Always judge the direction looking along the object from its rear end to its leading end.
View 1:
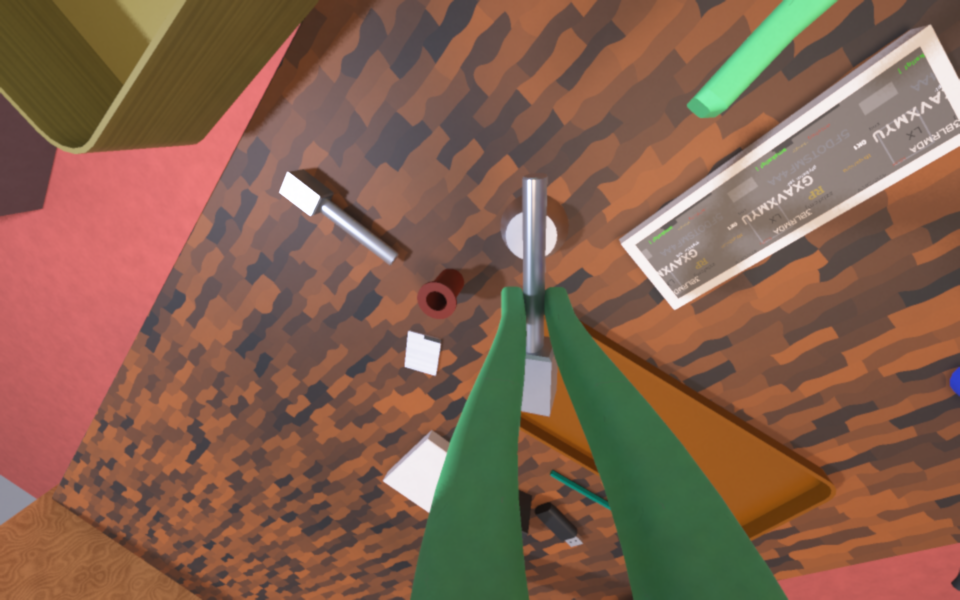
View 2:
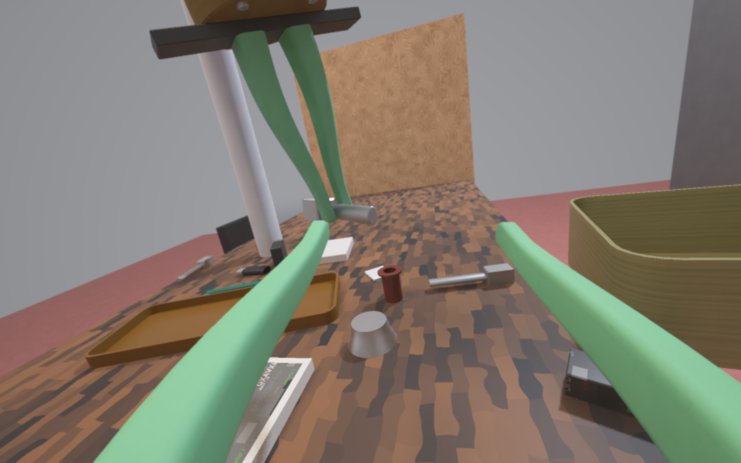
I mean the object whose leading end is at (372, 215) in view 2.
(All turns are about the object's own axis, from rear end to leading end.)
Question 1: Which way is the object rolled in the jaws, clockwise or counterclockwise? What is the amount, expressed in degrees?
counterclockwise, 16.5 degrees
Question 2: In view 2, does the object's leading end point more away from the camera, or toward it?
toward
